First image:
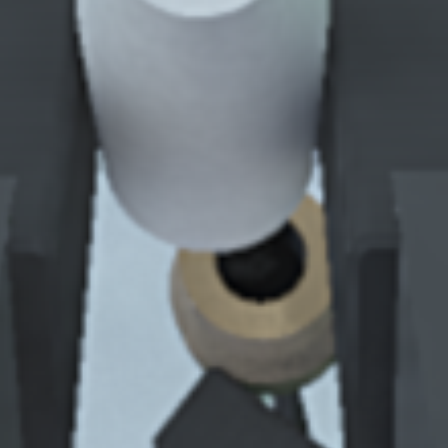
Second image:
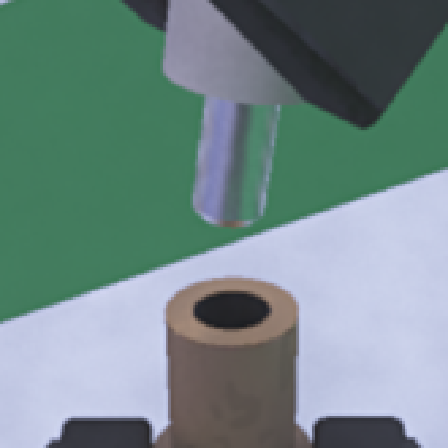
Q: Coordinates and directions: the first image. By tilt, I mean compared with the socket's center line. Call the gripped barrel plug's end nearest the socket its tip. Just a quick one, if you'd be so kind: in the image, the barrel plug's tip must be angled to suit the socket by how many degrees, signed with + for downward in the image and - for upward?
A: -9°
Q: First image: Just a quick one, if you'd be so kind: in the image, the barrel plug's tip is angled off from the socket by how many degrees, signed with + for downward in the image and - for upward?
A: +9°
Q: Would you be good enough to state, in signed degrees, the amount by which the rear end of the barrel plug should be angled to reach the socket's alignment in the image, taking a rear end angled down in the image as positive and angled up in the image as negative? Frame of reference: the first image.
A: +9°
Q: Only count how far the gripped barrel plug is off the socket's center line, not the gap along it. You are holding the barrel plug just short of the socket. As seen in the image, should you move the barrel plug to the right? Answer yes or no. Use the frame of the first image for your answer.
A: Yes
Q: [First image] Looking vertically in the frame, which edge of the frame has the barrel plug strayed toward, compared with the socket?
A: The top edge
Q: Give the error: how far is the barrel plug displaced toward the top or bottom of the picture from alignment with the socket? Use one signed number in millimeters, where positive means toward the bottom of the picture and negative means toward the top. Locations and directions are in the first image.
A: -1.8 mm
